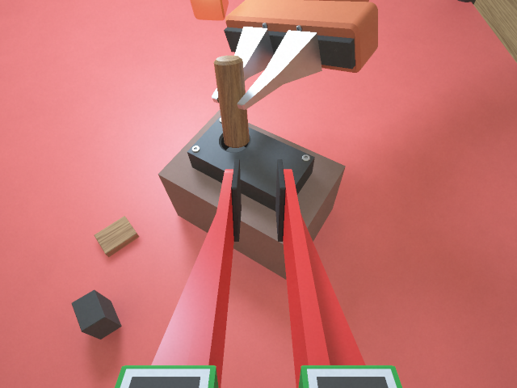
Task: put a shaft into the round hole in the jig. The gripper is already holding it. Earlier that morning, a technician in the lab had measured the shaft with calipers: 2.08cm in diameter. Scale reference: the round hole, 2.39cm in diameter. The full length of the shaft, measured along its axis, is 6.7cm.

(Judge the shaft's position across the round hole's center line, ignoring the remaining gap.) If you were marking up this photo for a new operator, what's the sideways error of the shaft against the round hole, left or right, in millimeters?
Right, 1.7 mm
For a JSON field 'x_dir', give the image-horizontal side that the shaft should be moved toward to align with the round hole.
left
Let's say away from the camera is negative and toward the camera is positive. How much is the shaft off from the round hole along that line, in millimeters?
+11.0 mm
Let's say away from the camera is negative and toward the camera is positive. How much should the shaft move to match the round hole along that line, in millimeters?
-11.0 mm
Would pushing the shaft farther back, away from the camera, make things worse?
No
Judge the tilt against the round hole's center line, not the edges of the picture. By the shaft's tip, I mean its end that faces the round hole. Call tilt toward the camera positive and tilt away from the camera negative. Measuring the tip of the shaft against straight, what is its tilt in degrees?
+22°
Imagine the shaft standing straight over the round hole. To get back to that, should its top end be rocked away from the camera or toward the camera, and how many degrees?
Toward the camera, 22 degrees.
